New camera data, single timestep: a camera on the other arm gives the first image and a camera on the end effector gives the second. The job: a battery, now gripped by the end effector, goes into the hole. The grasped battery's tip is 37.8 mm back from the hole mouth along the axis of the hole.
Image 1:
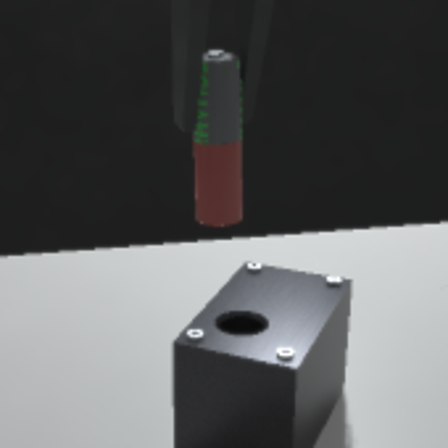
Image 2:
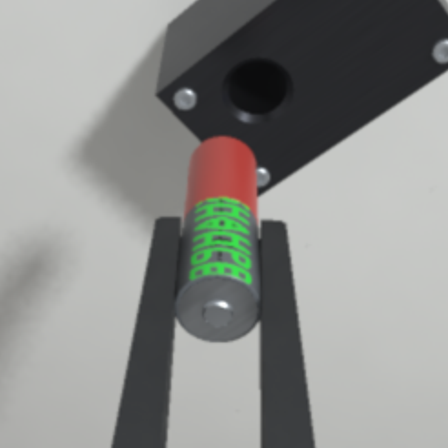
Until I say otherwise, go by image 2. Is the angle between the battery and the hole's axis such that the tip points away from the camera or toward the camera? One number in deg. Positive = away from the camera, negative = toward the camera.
4
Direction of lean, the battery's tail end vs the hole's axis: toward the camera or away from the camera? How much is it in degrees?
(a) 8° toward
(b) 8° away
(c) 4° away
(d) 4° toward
d
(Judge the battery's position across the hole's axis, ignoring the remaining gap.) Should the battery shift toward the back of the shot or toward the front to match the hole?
Toward the back
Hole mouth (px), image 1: (241,322)
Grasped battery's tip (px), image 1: (219,219)
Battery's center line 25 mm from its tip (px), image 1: (217,140)
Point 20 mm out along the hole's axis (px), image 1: (243,267)
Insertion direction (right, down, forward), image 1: [0.00, 0.91, 0.41]
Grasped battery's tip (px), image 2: (222,166)
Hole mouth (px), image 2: (257,91)
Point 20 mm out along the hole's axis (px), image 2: (259,130)
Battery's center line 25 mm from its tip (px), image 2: (220,228)
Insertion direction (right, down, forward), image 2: [0.05, -0.61, 0.79]
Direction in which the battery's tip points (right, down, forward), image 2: [0.05, -0.55, 0.83]
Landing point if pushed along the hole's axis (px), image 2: (224,86)
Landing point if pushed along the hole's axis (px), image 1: (218,326)
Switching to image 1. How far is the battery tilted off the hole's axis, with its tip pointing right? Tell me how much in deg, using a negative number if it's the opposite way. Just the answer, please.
2
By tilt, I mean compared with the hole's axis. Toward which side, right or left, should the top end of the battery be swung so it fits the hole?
right
